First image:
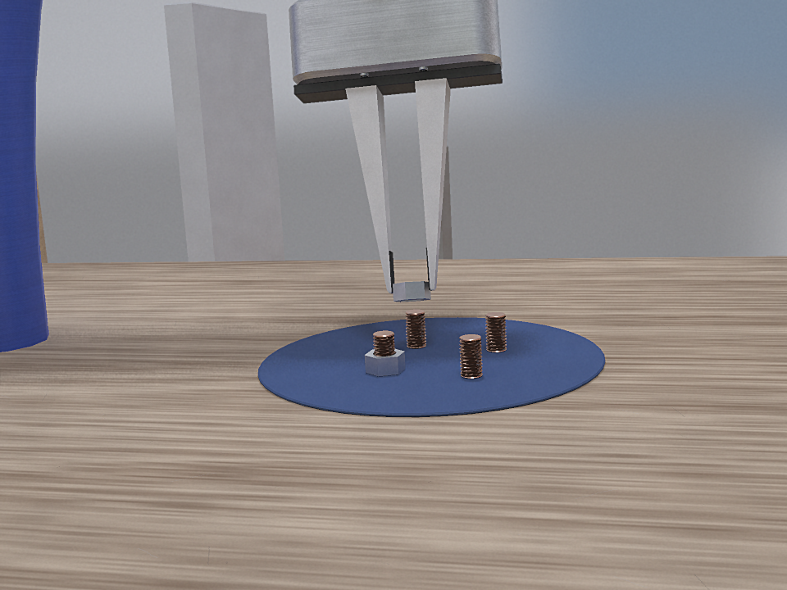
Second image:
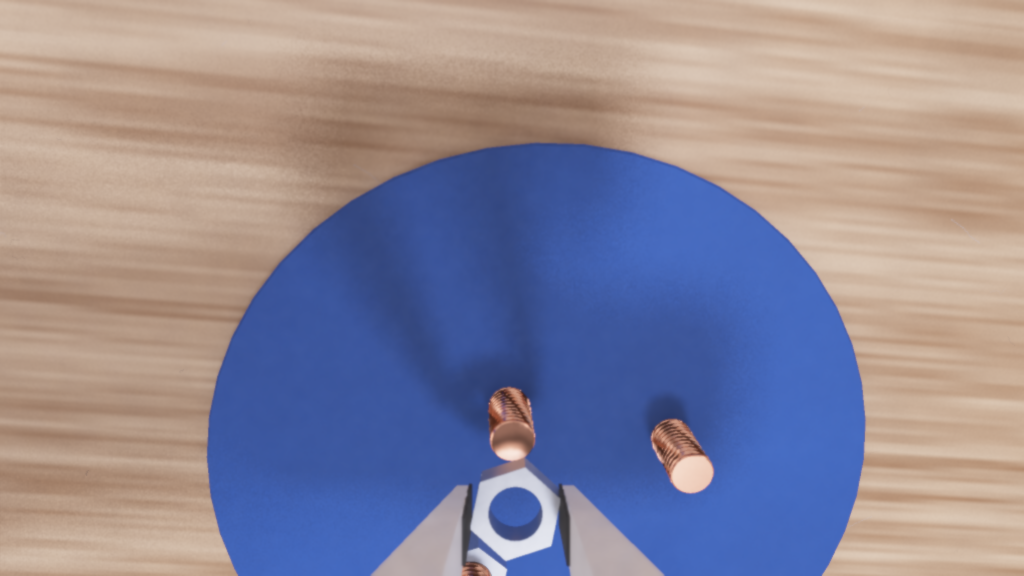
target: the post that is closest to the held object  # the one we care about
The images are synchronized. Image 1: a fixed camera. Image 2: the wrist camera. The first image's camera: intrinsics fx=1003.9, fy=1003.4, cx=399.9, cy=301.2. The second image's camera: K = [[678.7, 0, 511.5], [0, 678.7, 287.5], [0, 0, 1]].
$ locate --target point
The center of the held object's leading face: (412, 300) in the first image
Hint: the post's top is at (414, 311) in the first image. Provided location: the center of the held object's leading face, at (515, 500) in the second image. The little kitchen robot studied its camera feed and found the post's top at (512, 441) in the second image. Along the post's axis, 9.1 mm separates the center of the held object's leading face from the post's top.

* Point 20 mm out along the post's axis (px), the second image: (517, 483)
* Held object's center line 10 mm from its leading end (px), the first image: (411, 283)
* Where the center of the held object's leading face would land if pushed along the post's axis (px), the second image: (513, 480)
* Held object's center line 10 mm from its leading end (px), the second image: (515, 513)

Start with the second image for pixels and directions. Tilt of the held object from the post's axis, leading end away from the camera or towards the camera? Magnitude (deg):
15.7° away

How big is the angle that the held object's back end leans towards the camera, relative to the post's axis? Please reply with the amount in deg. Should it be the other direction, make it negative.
+15.7
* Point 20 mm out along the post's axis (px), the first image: (413, 278)
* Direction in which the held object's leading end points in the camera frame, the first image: [0.06, 1.00, -0.06]
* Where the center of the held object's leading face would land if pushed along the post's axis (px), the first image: (413, 315)

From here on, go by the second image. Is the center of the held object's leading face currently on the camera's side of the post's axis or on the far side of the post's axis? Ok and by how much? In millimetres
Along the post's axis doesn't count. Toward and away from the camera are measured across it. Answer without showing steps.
11 mm to the far side

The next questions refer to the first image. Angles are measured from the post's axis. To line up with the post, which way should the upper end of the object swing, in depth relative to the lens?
Toward the lens

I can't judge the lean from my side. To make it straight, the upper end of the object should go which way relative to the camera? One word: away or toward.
toward
